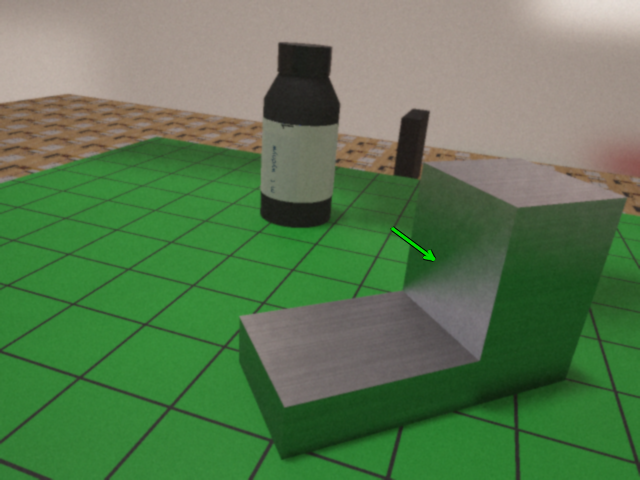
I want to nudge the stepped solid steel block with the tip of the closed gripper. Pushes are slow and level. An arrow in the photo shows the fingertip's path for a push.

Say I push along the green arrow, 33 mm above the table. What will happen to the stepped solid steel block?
It slides along with almost no turn.
